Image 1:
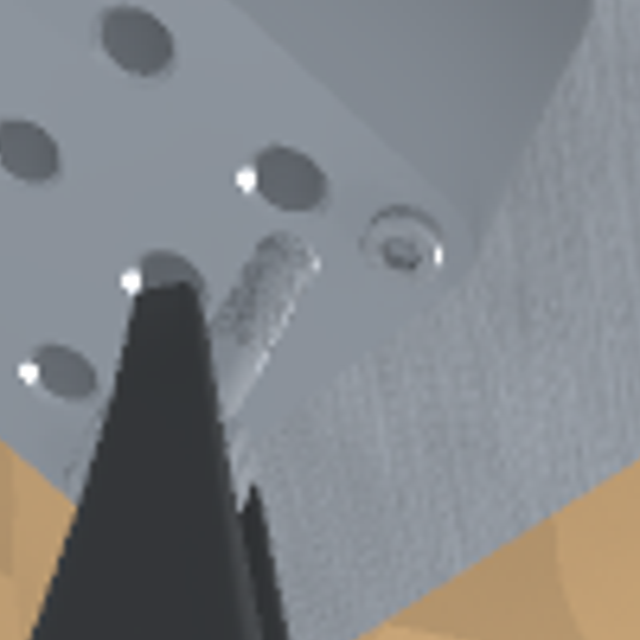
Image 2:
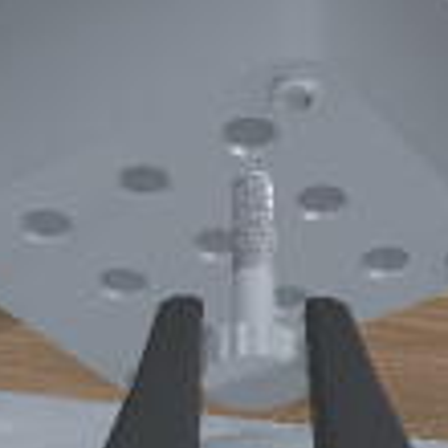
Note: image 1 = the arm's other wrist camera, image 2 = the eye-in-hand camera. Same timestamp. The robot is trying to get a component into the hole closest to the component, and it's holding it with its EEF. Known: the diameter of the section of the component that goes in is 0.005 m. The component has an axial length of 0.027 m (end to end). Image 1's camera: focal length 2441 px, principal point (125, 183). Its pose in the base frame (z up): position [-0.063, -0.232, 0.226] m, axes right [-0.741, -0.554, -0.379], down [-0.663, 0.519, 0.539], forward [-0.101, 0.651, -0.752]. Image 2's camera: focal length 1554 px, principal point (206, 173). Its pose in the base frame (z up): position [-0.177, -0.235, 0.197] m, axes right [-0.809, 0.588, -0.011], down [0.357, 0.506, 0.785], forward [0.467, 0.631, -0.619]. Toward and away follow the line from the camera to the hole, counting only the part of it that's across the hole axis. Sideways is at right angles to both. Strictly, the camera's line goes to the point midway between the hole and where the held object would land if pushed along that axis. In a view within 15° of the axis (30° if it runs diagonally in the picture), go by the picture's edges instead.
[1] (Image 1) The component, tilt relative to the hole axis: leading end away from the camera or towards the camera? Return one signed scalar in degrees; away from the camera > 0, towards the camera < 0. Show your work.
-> Leading end at (287, 257)
10 mm back along its center line: (242, 333)
If it were straight, that would be at (242, 333)
The difference has a component of 0.0 px away from the camera
At about 9.99 px/mm, that's 0.0 / 9.99 = 0.0 mm
Its rear end leans asin(0.0 / 10) = 0° that way
Final answer: 0
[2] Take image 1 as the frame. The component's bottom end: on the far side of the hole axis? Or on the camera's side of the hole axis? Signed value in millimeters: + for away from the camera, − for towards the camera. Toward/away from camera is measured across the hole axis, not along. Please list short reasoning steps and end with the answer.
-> Image 1: leading end at (287, 257), hole at (285, 185)
Image 2: leading end at (252, 182), hole at (249, 137)
Let g be the gap along the axis, d the offset away from image 1's camera, and s the offset to the right in image 1
s ≈ 3.0 mm
In image 1 it looks 4.6 mm out along the axis: 0.63 g + 0.77 d - 0.01 s = 4.6
In image 2 it looks 0.3 mm across the axis (right is positive): 0.75 d + 0.66 s = 0.3
Solving: g = 10.1 mm, d = -2.2 mm
Final answer: -2.2
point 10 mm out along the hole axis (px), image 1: (242, 255)
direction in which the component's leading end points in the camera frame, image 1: [0.38, -0.54, 0.75]
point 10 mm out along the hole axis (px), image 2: (250, 201)
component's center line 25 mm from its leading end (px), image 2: (254, 363)
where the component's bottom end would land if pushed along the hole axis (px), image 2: (251, 117)
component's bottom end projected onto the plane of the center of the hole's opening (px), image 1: (329, 186)
